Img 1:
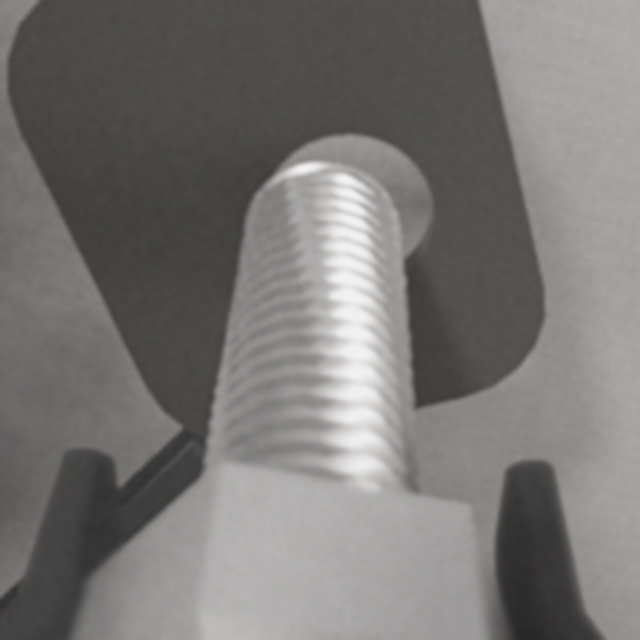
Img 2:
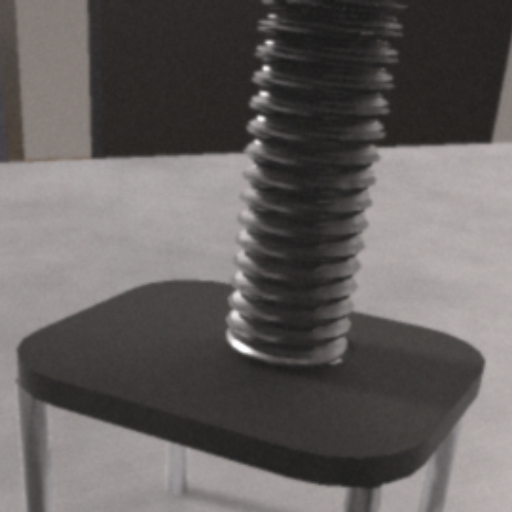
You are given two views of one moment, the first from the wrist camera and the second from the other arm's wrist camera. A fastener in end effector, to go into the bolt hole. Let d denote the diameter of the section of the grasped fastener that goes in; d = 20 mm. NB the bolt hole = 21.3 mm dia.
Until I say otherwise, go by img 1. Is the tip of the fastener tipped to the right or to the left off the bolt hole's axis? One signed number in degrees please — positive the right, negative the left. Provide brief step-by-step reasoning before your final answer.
Tip at [323, 231]
50 mm back along its center line: [310, 496]
If it were straight, that would be at [299, 475]
The difference has a component of 11.6 px to the right
At about 11.16 px/mm, that's 11.6 / 11.16 = 1.0 mm
Its rear end leans asin(1.0 / 50) = 1° that way, so its tip points to the left
Answer: -1
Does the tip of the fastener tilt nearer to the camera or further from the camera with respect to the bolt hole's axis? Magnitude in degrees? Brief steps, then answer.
If it were straight, the fastener would be seen about 26° from end-on
It's seen about 28° from end-on
Its rear end leans 28 - 26 = 2° further from the camera, so its tip points nearer to the camera
Answer: 2 degrees nearer
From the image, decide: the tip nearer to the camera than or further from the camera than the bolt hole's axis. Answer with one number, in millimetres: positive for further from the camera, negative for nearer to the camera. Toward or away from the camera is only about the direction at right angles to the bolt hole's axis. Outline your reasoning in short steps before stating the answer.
Img 1: tip at [323, 231], bolt hole at [349, 217]
Img 2: tip at [284, 345], bolt hole at [290, 341]
Let g be the gap along the axis, d the offset away from img 1's camera, and s the offset to the right in img 1
s ≈ -3.1 mm
In img 1 it looks 1.9 mm out along the axis: 0.42 g + 0.91 d + 0.02 s = 1.9
In img 2 it looks -0.7 mm out along the axis: 0.94 g - 0.24 d + 0.25 s = -0.7
Solving: g = 0.6 mm, d = 1.9 mm
Answer: 1.9
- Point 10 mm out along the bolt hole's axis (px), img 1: [347, 253]
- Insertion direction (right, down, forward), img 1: [0.02, -0.59, 0.81]
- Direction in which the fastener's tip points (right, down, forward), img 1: [0.00, -0.62, 0.78]
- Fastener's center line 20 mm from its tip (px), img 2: [302, 221]
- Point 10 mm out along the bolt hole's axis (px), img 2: [295, 282]
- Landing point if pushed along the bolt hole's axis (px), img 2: [284, 349]
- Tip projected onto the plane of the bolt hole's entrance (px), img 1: [323, 229]
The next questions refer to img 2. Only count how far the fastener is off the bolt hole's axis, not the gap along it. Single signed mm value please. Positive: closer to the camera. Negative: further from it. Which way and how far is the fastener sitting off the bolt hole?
3.5
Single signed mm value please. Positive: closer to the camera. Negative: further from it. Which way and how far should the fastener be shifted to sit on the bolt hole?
-3.5
